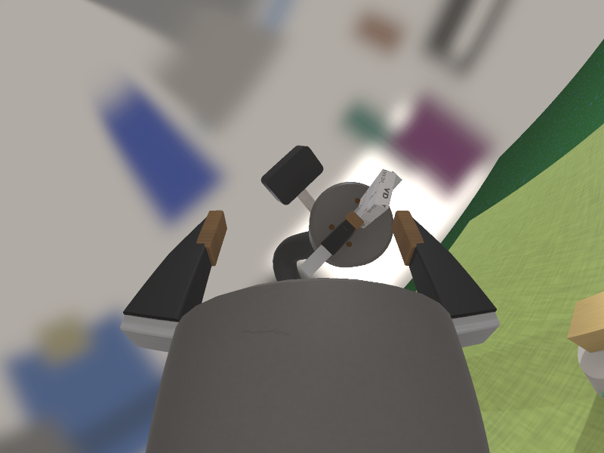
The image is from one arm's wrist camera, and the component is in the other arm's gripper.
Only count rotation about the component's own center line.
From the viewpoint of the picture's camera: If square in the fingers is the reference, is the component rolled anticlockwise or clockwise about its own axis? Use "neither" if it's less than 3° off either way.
Anticlockwise

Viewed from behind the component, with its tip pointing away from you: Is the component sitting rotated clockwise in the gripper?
Yes

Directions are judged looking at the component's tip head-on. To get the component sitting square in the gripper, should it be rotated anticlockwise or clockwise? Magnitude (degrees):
Clockwise, 27°
